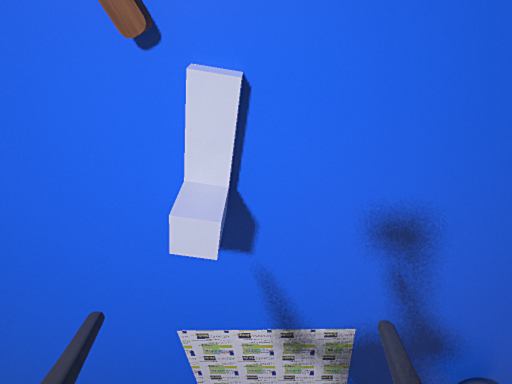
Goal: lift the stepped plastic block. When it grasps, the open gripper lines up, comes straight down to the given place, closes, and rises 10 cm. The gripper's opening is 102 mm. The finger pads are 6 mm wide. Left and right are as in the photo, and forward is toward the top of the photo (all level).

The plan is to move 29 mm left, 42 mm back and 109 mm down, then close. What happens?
It's held firmly, and lifts cleanly.
